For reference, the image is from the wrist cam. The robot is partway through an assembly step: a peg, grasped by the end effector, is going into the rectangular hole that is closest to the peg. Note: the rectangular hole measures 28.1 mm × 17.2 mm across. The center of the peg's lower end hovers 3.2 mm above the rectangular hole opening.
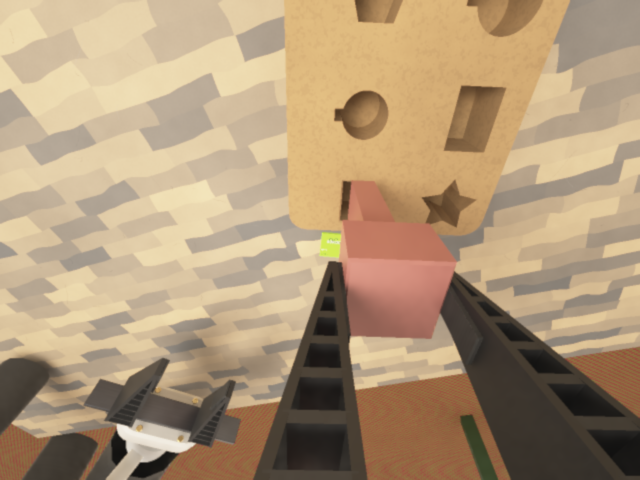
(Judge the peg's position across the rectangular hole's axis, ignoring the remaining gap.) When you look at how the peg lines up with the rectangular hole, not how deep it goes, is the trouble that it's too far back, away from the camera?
No

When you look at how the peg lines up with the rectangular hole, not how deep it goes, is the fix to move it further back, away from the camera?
Yes

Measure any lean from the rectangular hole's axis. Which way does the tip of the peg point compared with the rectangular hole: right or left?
Left

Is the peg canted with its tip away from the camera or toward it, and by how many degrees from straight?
Tip away from the camera, 3°
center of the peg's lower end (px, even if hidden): [360, 199]
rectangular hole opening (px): [354, 202]
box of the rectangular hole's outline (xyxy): [339, 181, 371, 222]
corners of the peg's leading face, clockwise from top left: [352, 180], [373, 181], [368, 216], [348, 216]
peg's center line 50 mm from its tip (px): [373, 238]
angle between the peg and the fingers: 1°
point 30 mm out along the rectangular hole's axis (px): [359, 226]
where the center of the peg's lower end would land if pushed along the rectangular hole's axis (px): [360, 197]
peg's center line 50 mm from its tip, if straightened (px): [371, 244]
